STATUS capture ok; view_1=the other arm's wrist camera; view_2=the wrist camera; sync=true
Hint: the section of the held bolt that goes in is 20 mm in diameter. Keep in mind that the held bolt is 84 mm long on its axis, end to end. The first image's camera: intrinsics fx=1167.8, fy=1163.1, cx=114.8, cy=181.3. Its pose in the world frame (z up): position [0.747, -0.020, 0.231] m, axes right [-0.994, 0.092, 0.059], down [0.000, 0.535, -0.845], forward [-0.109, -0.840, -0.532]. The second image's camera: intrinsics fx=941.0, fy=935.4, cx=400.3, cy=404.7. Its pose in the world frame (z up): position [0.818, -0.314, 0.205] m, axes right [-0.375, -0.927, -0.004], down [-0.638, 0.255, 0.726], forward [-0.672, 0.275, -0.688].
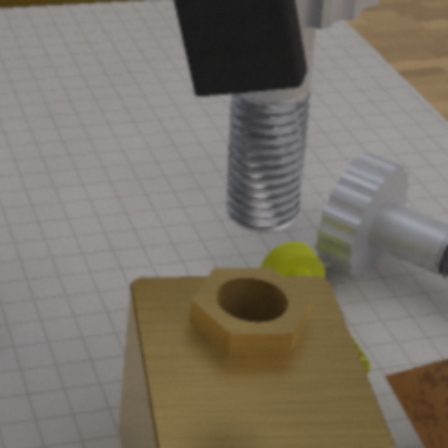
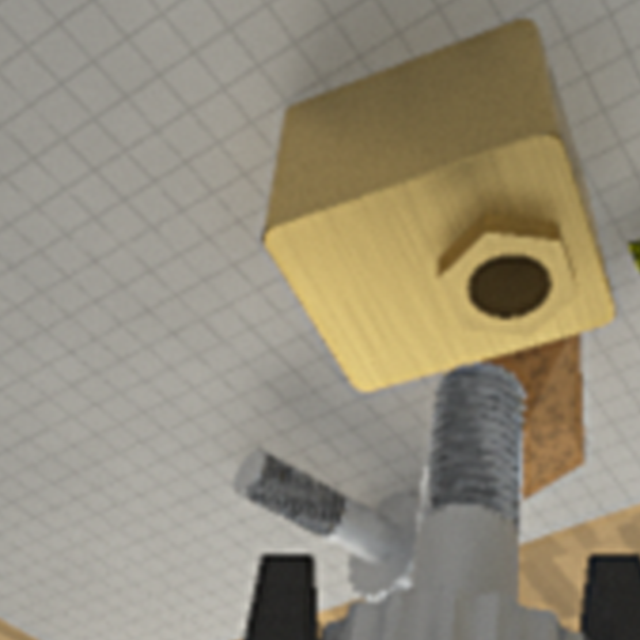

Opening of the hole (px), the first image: (252, 299)
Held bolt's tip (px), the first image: (262, 211)
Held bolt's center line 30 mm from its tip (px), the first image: (268, 118)
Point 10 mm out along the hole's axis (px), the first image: (256, 271)
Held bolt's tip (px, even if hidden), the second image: (479, 393)
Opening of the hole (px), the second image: (509, 287)
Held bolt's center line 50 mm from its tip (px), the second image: (464, 578)
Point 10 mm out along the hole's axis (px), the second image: (512, 314)
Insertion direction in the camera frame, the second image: [0.00, -0.73, 0.69]
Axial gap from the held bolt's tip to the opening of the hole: 36.7 mm
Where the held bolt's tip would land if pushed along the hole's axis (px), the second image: (471, 287)
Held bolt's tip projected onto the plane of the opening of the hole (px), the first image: (246, 318)
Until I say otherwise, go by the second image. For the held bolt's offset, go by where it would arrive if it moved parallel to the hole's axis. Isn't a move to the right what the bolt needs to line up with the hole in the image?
Yes
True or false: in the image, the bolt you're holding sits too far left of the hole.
True
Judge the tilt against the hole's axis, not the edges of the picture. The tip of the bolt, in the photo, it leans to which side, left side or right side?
right
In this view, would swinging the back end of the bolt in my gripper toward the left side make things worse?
Yes
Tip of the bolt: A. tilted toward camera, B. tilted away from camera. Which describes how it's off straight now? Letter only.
B
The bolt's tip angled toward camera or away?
away
